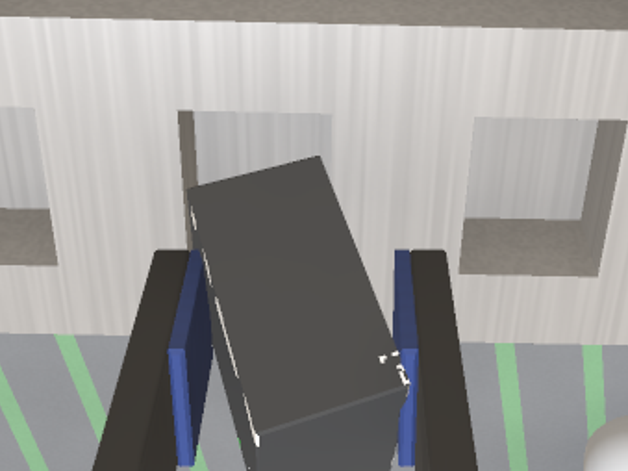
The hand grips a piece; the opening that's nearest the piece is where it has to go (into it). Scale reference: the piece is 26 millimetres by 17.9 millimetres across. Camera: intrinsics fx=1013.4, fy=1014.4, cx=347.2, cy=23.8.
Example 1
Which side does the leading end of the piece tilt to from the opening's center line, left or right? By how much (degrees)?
left, 22 deg

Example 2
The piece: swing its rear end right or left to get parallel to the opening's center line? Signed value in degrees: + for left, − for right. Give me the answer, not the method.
22

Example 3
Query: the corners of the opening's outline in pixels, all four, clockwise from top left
(177, 110), (332, 113), (328, 271), (188, 268)

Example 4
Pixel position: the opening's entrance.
(256, 195)

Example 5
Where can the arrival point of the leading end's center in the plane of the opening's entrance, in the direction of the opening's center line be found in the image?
(262, 165)

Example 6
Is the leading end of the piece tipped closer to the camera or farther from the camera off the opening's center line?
closer

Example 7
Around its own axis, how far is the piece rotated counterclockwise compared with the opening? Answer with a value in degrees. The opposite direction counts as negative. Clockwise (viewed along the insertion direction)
1

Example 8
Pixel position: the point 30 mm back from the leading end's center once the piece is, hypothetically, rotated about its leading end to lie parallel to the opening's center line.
(233, 399)

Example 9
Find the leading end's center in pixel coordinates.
(255, 224)

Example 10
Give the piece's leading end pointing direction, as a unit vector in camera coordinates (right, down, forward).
[-0.33, -0.70, 0.63]

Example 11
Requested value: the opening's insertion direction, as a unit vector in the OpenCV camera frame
[0.00, -0.49, 0.87]

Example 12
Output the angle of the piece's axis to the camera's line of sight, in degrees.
59 deg

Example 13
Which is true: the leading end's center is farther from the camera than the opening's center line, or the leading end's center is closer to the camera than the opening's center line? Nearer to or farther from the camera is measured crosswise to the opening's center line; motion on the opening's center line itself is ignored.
closer

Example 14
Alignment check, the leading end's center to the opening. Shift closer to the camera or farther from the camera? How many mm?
farther, 5.7 mm
